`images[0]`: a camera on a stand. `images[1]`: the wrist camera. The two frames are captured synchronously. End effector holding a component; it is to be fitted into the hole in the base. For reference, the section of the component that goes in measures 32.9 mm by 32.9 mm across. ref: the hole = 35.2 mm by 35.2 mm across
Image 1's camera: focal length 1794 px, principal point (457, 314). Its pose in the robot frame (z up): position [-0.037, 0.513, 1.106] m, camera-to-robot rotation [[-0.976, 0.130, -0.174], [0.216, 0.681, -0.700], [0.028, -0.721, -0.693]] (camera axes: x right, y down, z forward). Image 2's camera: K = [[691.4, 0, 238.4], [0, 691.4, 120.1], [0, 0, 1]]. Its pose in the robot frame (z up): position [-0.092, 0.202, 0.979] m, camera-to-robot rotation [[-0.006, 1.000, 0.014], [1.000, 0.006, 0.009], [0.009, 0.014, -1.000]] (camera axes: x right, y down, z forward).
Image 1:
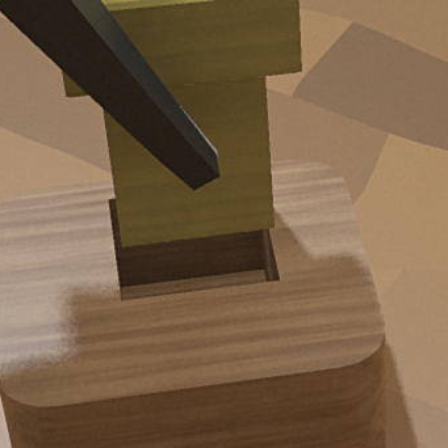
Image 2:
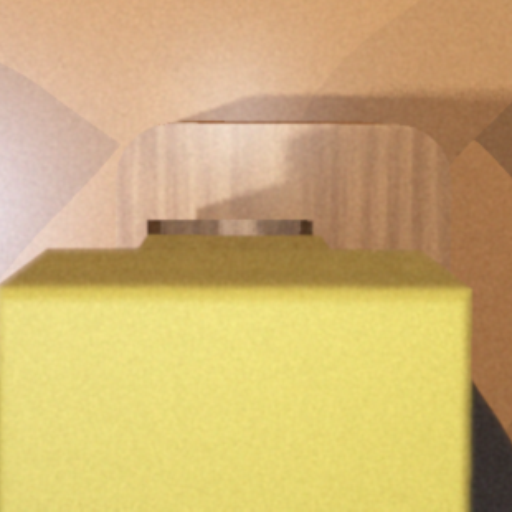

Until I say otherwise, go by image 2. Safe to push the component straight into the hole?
Not yet. Move the component 1 mm left. Then push it straight in.
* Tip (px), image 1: (190, 193)
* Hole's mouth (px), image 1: (192, 238)
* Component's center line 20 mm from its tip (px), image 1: (183, 121)
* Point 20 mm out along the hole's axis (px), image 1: (185, 171)
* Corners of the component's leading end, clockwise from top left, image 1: (116, 159), (249, 143), (268, 228), (127, 246)
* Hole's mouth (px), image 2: (229, 302)
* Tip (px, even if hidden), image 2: (233, 319)
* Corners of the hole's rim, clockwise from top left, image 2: (147, 219), (313, 220), (312, 385), (146, 384)
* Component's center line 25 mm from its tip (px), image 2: (233, 368)
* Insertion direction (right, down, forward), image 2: [-0.01, -0.01, 1.00]
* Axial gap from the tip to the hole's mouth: 14 mm
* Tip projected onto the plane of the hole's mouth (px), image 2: (233, 299)
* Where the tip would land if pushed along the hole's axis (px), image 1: (195, 240)
